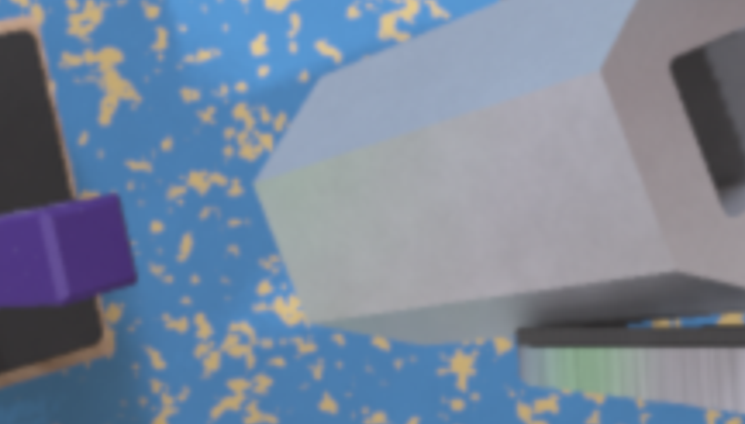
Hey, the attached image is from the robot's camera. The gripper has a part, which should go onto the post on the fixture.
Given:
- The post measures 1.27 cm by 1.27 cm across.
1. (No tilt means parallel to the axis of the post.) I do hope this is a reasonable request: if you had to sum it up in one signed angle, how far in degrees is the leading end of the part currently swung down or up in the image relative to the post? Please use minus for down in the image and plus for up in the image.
-5.1°

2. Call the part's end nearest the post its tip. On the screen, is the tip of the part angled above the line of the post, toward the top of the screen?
No

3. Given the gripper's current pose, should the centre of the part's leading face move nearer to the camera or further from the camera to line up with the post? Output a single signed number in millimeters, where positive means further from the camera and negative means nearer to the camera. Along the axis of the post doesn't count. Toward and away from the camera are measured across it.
-14.5

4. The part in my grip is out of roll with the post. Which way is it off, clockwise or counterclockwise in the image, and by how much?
Counterclockwise, by 6.8°.

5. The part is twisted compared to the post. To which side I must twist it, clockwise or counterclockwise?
Clockwise

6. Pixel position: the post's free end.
(94, 247)

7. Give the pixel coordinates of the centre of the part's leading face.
(371, 212)

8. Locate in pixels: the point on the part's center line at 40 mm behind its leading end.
(718, 123)

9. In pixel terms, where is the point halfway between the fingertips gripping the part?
(527, 174)

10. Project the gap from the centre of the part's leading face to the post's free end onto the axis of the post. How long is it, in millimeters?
35.2 mm

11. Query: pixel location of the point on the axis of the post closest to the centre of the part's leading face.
(265, 226)
